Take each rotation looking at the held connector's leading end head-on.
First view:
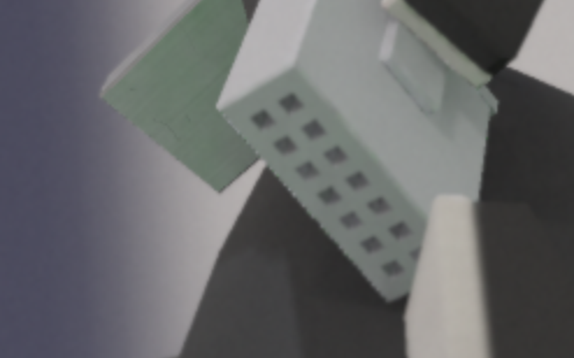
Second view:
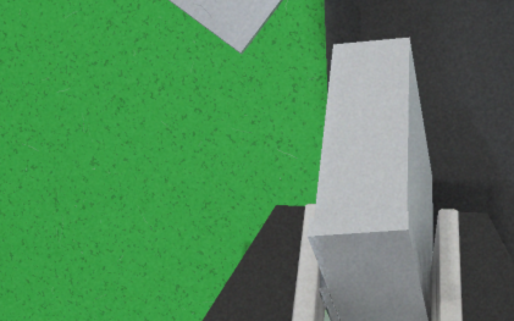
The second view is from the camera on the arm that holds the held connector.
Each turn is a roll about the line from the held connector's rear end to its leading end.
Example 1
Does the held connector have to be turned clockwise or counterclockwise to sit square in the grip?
counterclockwise

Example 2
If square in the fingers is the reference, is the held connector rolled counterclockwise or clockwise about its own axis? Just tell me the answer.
clockwise
